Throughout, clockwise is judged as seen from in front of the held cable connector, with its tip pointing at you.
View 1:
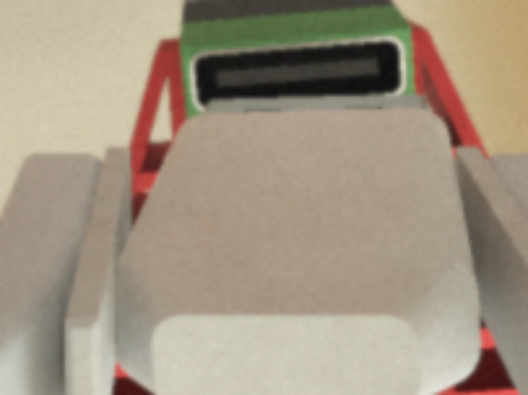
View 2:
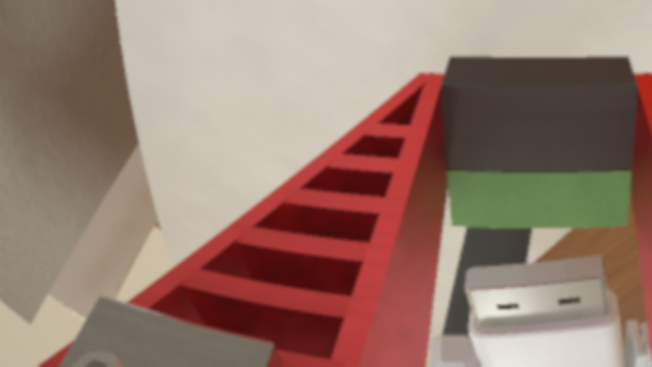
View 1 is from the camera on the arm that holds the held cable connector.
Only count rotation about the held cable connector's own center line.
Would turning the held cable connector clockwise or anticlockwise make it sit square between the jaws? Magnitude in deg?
Anticlockwise, 4°
